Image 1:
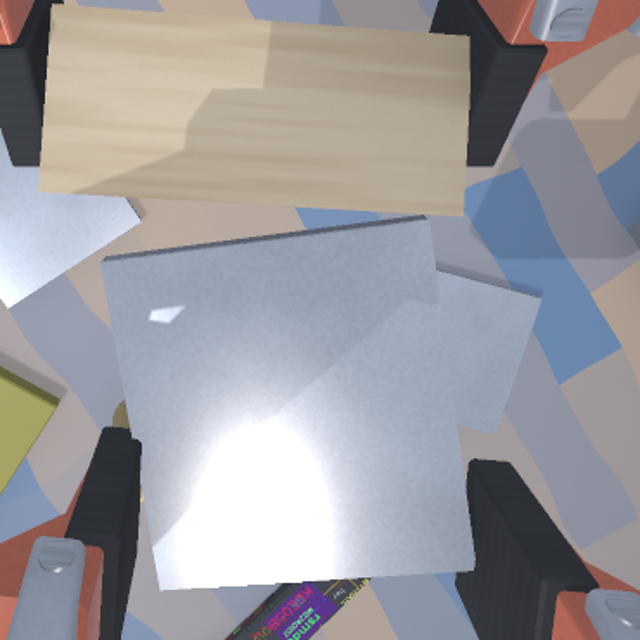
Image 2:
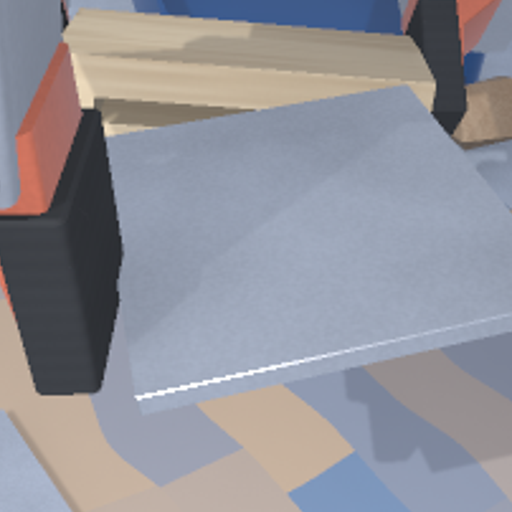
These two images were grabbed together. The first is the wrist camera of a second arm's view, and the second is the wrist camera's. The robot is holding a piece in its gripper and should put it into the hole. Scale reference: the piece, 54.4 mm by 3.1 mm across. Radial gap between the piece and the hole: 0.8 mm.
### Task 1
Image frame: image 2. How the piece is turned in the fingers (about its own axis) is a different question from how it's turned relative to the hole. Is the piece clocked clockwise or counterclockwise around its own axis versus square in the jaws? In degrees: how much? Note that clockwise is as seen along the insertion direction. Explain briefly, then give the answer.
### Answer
Across its leading end, its midline runs from x=95, y=146 to x=406, y=92
Square in the fingers, that would run from x=93, y=137 to x=405, y=100
So it's rolled about 3° counterclockwise
So: 3° counterclockwise

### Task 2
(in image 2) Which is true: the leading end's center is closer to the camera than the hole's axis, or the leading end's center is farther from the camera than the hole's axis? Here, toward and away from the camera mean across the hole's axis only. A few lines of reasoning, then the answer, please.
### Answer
Image 2: leading end at x=255, y=118, hole at x=252, y=121
Image 1: leading end at x=259, y=238, hole at x=256, y=198
Let g be the gap along the axis, d the offset away from image 2's camera, and s the offset to the right in image 2
s ≈ 0.5 mm
In image 2 it looks -0.6 mm out along the axis: 0.36 g + 0.93 d = -0.6
In image 1 it looks 6.6 mm out along the axis: 0.99 g - 0.1 d - 0.01 s = 6.6
Solving: g = 6.4 mm, d = -3.1 mm
So: closer

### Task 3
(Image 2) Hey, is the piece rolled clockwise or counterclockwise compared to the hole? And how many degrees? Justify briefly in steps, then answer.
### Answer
Across its leading end, its midline runs from x=95, y=146 to x=406, y=92
Matched to the hole, that would run from x=92, y=121 to x=403, y=115
So it's rolled about 9° counterclockwise
So: 9° counterclockwise

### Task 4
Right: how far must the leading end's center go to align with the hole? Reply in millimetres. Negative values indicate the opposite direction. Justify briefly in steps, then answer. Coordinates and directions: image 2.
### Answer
Leading end at x=255, y=118, hole at x=252, y=121
Gap along the axis ≈ 6.3 mm
Pushed straight in, it lands at x=256, y=105
Its miss has a component of 2.8 px right
Scale that way ≈ 5.63 px/mm
Offset = 2.8 / 5.63 = 0.5 mm
So: -0.5

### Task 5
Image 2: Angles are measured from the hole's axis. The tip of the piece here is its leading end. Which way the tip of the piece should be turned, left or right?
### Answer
It should be turned to the right.

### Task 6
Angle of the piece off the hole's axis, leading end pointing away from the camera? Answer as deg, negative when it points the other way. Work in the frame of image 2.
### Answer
-6

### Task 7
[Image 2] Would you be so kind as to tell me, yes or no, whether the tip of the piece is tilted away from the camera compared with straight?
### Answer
No
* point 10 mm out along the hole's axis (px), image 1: x=253, y=256
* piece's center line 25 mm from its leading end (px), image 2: x=292, y=195
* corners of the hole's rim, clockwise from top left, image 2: x=93, y=96, x=408, y=121, x=404, y=145, x=94, y=122
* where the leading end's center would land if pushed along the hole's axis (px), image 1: x=261, y=200

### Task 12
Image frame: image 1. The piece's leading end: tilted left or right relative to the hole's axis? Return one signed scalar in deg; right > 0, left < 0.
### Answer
-12

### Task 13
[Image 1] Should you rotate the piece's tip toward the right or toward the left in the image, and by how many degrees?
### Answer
Toward the right, 12°

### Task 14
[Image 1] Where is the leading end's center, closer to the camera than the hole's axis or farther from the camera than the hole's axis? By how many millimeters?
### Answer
3.0 mm closer

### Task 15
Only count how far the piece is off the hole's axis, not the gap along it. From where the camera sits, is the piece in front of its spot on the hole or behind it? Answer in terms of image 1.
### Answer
in front
